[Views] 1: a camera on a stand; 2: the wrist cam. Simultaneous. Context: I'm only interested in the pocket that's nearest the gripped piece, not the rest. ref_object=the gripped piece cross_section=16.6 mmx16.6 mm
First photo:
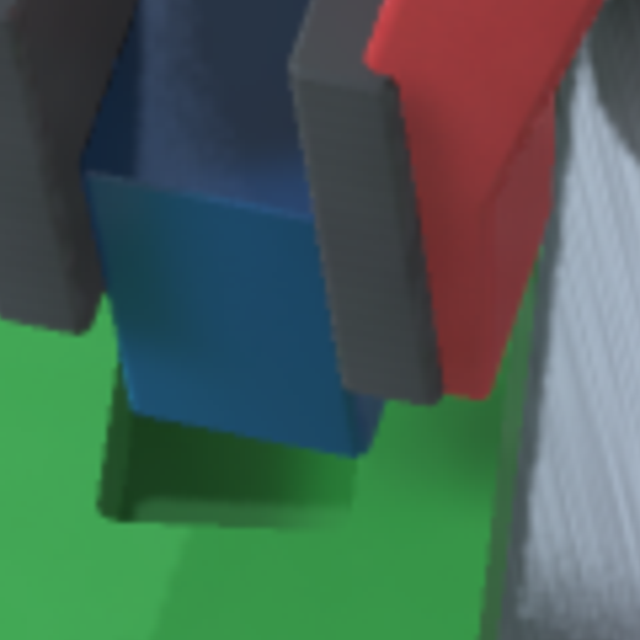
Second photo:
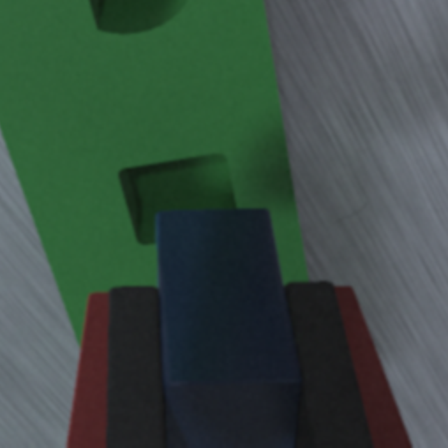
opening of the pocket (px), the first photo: (235, 417)
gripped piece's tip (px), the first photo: (282, 334)
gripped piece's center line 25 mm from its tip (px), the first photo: (244, 120)
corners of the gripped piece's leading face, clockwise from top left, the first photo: (199, 208), (437, 255), (367, 463), (126, 413)
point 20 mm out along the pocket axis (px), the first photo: (204, 254)
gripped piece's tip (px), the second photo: (212, 248)
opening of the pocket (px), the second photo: (180, 200)
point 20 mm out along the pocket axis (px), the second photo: (187, 302)
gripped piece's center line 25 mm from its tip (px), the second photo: (228, 399)
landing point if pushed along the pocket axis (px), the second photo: (206, 196)
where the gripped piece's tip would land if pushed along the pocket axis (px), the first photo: (297, 420)
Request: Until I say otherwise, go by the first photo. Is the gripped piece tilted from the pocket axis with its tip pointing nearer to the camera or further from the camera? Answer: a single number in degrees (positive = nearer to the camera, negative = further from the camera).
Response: 0.0
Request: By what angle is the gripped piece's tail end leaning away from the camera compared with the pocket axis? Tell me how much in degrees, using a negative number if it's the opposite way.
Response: 0.0
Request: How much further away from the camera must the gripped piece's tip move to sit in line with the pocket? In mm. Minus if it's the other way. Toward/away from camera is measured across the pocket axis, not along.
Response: +1.2
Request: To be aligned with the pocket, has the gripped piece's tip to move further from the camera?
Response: yes
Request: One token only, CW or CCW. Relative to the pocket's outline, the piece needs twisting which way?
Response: CCW
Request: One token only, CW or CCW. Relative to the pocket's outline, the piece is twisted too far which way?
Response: CW
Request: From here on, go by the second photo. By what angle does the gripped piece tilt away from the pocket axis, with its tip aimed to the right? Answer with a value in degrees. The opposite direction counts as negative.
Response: 0.0
